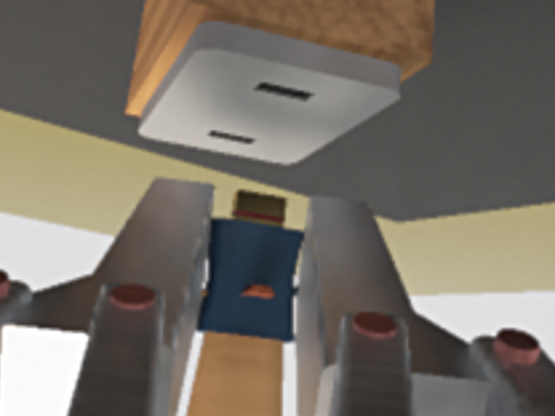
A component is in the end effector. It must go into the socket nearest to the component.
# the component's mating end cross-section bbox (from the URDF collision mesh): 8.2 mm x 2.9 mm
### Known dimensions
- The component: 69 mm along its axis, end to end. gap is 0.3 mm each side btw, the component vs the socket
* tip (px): [260, 194]
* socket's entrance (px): [283, 91]
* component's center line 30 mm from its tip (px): [237, 390]
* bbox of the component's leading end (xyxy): [235, 189, 285, 200]
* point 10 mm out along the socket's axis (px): [277, 147]
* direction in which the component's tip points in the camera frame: [0.10, -0.94, 0.33]
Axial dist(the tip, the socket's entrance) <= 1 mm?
no
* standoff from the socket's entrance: 18.5 mm
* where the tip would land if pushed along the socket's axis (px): [272, 88]
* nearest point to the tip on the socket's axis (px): [272, 197]
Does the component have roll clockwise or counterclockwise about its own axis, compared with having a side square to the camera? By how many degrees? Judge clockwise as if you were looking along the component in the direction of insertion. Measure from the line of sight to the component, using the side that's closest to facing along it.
clockwise, 15 degrees
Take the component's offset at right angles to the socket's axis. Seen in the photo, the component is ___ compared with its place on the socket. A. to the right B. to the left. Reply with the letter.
B
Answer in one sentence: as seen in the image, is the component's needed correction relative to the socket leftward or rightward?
Its needed correction is rightward.
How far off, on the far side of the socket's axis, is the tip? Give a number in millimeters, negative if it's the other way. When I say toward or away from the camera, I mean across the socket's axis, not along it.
-1.0
